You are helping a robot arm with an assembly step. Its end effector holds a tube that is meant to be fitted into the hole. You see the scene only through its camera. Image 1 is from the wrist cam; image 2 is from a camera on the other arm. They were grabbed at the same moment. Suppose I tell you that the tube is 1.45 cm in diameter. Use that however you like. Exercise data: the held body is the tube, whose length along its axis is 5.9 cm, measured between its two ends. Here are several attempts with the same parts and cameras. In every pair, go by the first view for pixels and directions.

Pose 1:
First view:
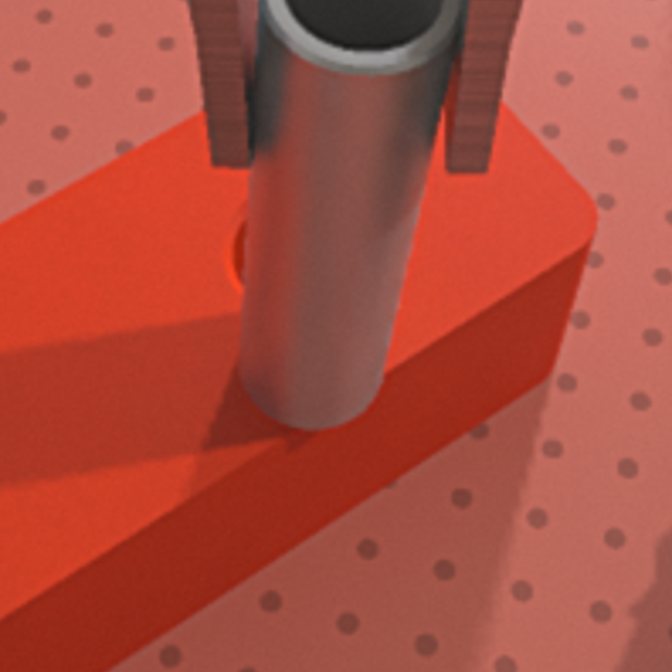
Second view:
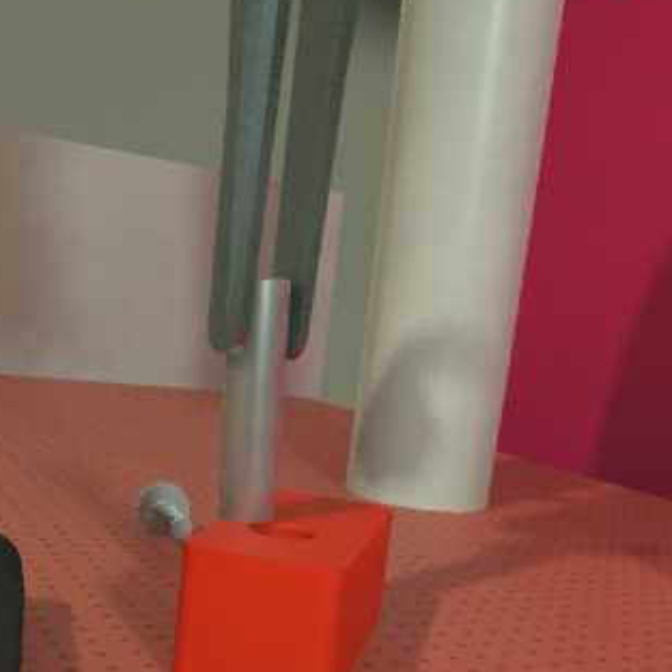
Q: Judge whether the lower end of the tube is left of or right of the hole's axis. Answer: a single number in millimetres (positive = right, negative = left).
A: 1.0

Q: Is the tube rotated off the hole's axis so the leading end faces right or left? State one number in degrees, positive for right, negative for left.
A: -3

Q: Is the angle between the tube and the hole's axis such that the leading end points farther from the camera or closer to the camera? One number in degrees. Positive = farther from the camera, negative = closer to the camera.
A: 0
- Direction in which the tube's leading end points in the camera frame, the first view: [-0.05, 0.52, 0.85]

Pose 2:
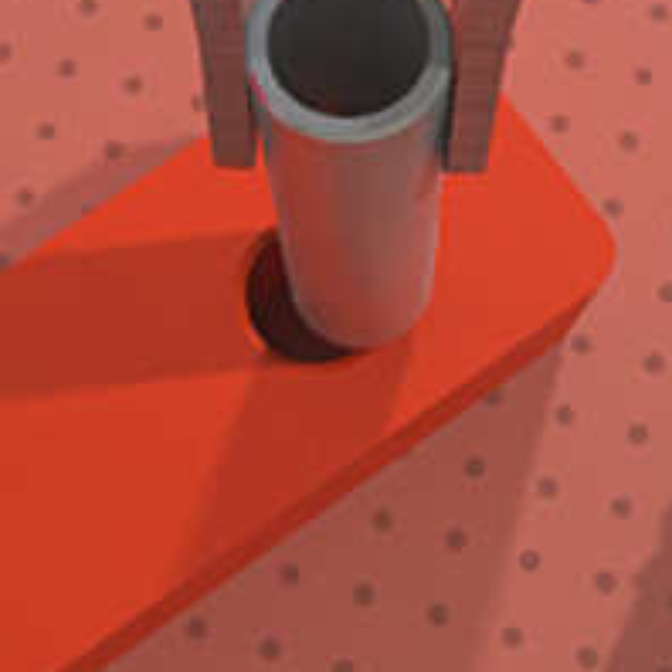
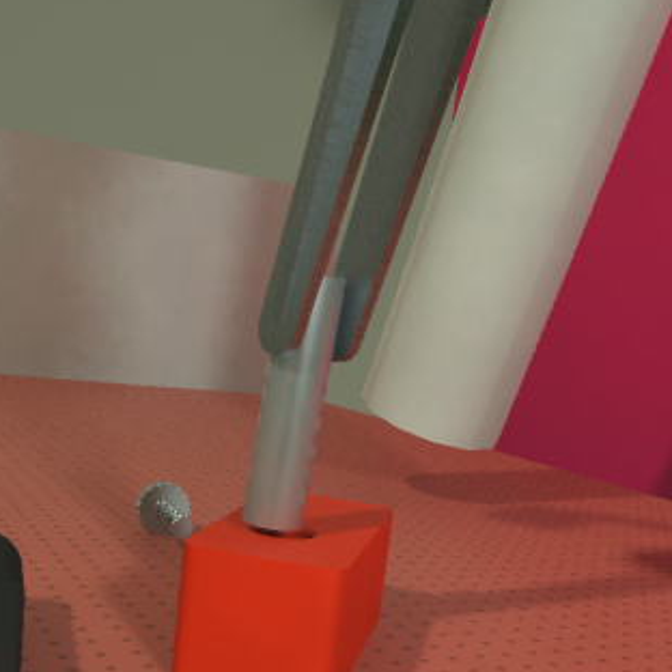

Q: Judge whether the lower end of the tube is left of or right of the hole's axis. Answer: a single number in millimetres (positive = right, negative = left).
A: 4.7

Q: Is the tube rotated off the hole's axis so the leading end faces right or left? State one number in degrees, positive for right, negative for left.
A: 2

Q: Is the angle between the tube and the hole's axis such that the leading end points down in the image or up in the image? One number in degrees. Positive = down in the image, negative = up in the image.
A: 3
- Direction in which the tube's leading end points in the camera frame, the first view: [0.06, 0.32, 0.95]

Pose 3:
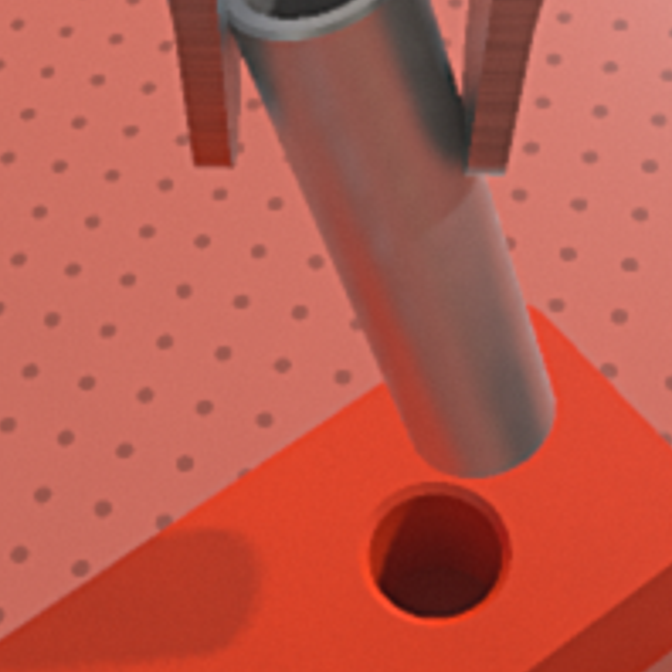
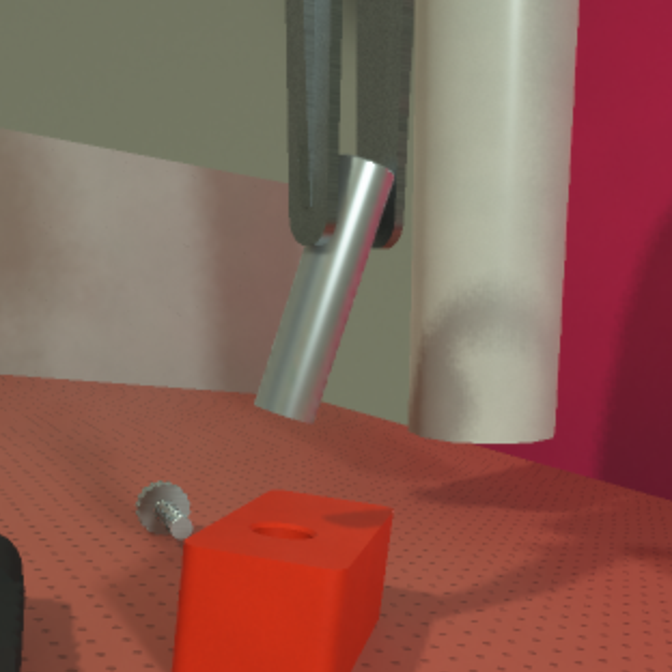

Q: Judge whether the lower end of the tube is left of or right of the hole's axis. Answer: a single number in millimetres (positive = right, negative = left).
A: 5.6

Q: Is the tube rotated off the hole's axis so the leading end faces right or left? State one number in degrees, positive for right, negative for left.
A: 10

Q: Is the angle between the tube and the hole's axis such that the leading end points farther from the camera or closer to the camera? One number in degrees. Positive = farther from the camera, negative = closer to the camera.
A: -6
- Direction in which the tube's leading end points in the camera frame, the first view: [0.29, 0.63, 0.72]

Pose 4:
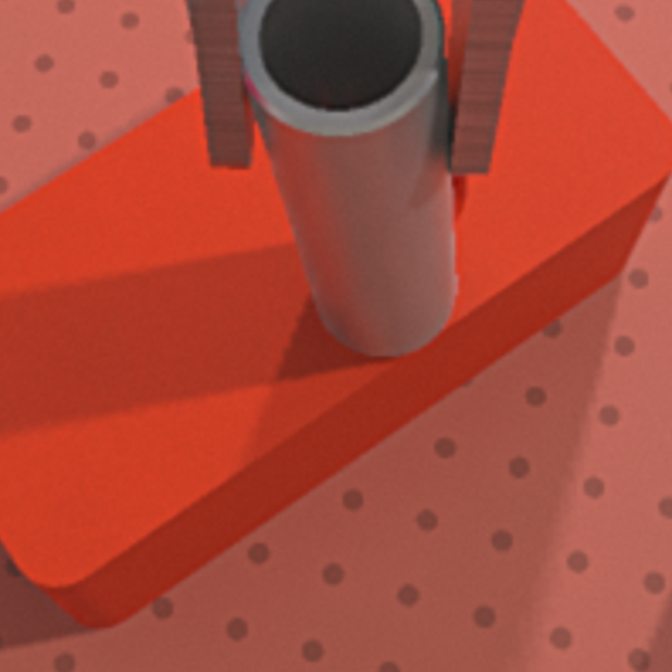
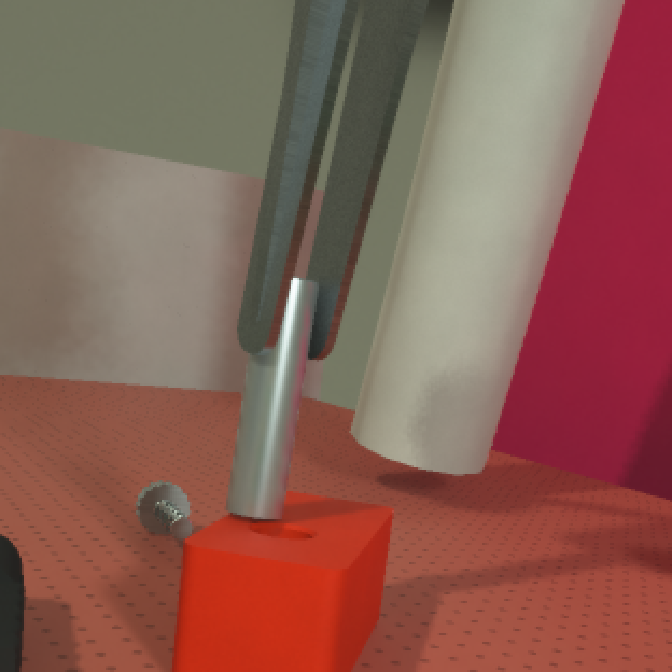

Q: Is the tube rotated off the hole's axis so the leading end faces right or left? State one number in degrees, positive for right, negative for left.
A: 5

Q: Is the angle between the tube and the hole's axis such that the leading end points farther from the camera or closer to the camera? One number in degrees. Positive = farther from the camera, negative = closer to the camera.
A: 2
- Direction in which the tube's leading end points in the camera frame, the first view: [0.11, 0.34, 0.93]

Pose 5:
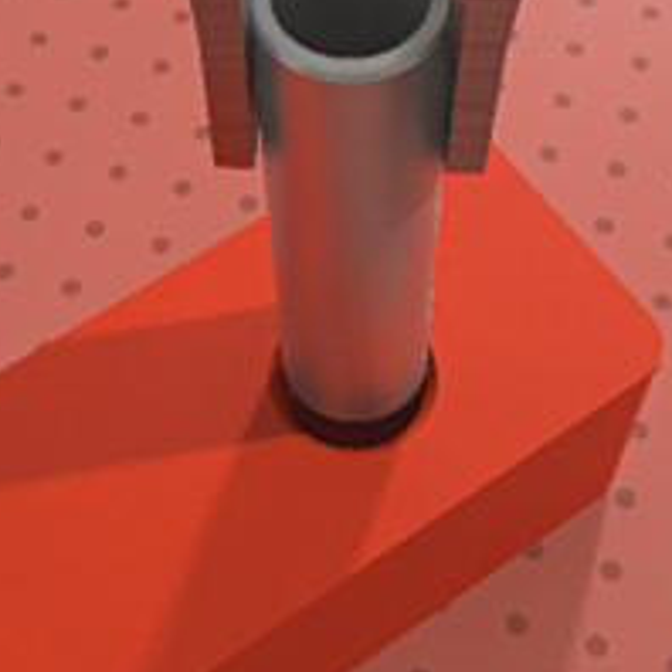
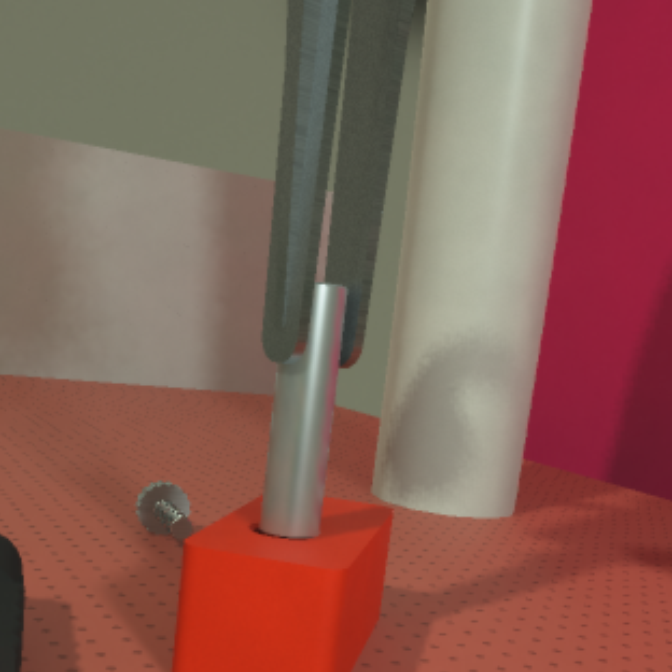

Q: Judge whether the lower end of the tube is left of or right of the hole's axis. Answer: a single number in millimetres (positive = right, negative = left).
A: 0.1

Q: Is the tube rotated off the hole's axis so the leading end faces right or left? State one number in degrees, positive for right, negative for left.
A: 1

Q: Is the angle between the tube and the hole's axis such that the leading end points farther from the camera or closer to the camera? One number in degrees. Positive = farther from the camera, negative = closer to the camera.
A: 2
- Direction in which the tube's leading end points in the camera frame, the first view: [0.04, 0.50, 0.86]
